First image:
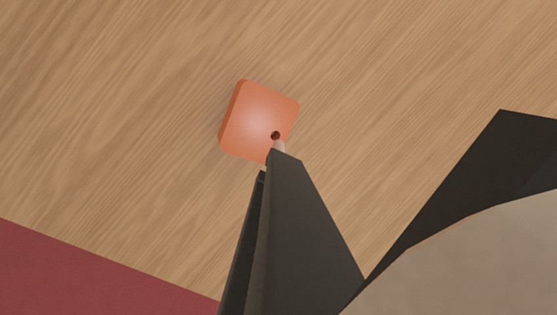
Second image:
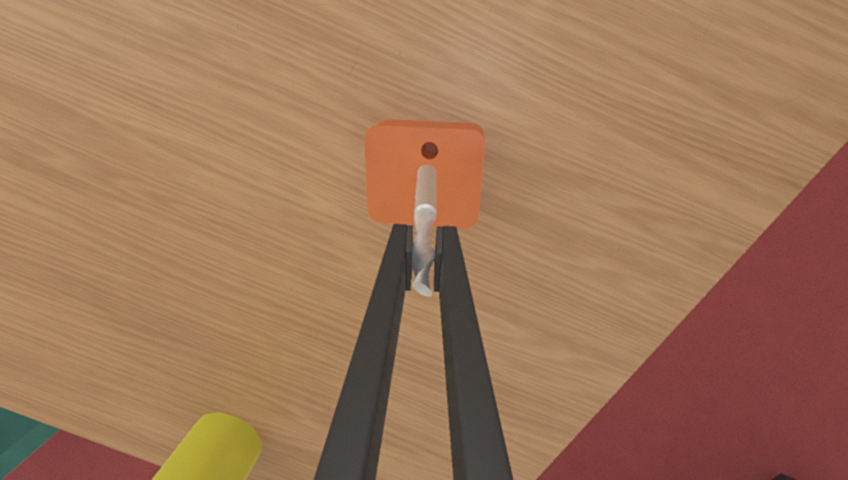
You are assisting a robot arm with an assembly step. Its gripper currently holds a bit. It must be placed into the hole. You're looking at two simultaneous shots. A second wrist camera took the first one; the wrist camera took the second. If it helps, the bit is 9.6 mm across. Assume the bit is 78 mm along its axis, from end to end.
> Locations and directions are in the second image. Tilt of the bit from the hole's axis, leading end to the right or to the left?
left
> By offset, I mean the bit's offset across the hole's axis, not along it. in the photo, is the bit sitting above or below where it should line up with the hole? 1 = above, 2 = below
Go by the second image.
2
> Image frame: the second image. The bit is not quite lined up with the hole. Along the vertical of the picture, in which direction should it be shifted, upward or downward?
Upward
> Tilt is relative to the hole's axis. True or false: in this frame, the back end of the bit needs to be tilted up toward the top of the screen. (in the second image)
True
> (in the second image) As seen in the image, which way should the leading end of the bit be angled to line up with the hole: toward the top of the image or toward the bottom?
bottom
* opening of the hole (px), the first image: (275, 135)
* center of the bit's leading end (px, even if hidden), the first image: (278, 144)
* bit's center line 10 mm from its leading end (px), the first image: (278, 148)
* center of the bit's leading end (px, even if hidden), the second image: (427, 172)
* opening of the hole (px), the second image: (429, 150)
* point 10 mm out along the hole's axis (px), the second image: (427, 154)
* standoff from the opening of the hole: 27.3 mm
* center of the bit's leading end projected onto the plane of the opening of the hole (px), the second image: (432, 160)
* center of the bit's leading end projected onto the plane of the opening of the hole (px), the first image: (269, 135)
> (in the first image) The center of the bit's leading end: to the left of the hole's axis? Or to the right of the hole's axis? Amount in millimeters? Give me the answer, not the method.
5.6 mm left
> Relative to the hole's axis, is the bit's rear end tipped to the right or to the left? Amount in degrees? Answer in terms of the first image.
18 deg left
